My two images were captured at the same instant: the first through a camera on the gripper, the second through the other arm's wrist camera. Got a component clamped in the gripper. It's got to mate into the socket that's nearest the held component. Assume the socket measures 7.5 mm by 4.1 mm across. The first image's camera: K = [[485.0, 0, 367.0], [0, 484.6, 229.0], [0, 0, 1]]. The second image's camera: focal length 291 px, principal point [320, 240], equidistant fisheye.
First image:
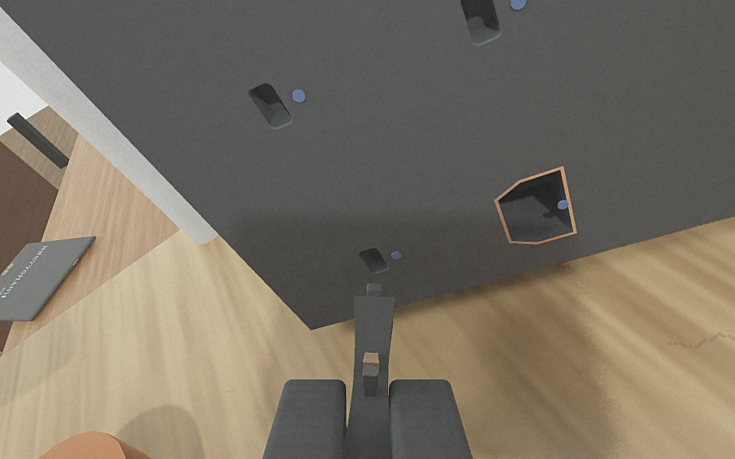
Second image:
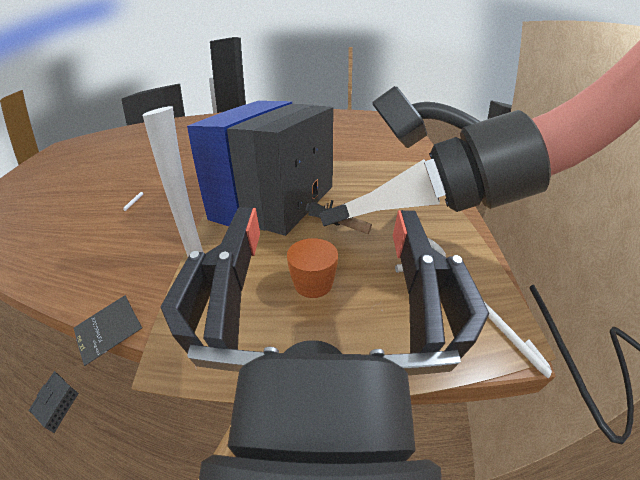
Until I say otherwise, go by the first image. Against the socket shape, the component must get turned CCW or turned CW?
CCW
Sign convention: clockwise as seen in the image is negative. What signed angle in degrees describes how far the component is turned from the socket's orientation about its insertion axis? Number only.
-24
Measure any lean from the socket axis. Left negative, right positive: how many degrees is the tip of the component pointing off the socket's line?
3°
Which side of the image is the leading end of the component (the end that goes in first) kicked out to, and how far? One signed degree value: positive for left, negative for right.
-3°
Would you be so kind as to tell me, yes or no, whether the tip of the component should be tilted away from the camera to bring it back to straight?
Yes
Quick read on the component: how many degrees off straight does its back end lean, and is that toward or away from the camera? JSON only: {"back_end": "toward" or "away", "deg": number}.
{"back_end": "away", "deg": 5}
